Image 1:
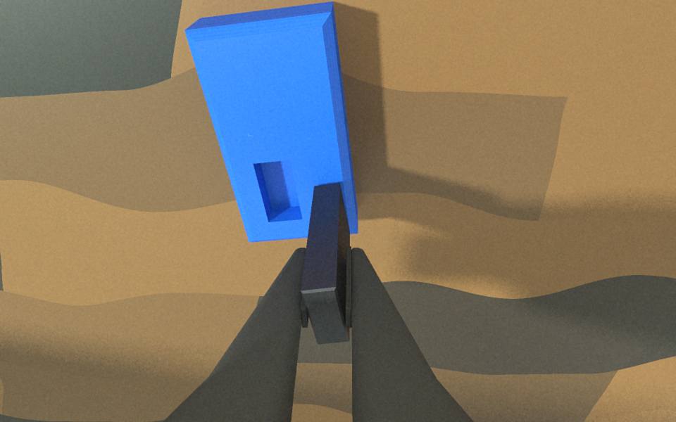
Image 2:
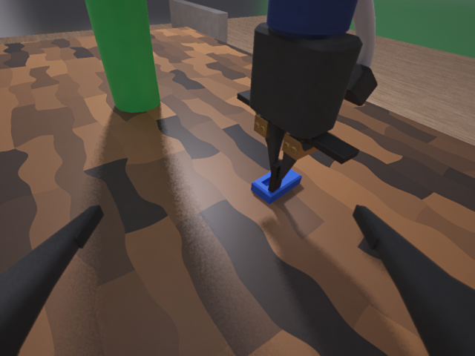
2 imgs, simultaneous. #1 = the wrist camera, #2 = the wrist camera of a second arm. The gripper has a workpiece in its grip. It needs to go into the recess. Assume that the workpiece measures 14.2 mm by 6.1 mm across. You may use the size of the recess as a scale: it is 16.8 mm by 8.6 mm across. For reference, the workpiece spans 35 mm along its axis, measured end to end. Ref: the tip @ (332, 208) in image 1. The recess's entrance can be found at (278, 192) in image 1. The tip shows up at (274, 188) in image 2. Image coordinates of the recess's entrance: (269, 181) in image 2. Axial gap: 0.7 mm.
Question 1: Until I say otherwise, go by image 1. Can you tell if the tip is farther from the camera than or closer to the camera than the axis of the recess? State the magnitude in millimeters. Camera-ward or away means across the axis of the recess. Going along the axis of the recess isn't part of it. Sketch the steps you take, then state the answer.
Image 1: tip at (332, 208), recess at (278, 192)
Image 2: tip at (274, 188), recess at (269, 181)
Let g be the gap along the axis, d the offset away from image 1's camera, and s the offset to the right in image 1
s ≈ 13.3 mm
In image 1 it looks 0.5 mm out along the axis: 0.56 g + 0.83 d - 0.09 s = 0.5
In image 2 it looks -7.0 mm out along the axis: 0.75 g - 0.4 d - 0.52 s = -7.0
Solving: g = 0.7 mm, d = 1.6 mm
Answer: farther, 1.6 mm
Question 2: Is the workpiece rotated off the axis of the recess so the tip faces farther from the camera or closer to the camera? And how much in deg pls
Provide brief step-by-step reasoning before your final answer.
If it were straight, the workpiece would be seen about 35° from end-on
It's seen about 35° from end-on
Its back end leans 35 - 35 = 0°
Answer: 0°
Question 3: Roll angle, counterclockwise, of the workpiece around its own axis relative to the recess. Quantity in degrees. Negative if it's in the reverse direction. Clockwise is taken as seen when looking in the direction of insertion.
3
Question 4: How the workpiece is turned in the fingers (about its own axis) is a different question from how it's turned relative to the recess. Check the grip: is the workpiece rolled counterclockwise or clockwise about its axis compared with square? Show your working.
Across its tip, its midline runs from (320, 209) to (345, 206)
Square in the fingers, that would run from (319, 208) to (345, 208)
So it's rolled about 9° counterclockwise
Answer: counterclockwise
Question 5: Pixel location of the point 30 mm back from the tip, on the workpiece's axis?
(327, 299)
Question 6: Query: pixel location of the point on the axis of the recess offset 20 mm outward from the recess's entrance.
(265, 246)
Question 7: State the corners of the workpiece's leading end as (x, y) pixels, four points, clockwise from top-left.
(314, 185), (340, 181), (349, 229), (325, 232)
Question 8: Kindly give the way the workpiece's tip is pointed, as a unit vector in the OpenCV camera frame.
[0.02, -0.58, 0.82]
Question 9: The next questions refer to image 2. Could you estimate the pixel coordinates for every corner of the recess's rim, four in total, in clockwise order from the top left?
(261, 182), (271, 175), (276, 179), (266, 186)
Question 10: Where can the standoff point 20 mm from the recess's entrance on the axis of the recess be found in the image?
(271, 167)
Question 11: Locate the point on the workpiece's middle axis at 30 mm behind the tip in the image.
(278, 166)
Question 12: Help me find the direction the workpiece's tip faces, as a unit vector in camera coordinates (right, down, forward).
[-0.04, 0.73, 0.69]
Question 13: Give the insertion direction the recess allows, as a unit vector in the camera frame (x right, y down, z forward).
[-0.04, 0.73, 0.69]
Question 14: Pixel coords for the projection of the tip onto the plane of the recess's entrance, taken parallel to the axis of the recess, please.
(274, 189)
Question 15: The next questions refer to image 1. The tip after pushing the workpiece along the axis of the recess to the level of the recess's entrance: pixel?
(332, 206)
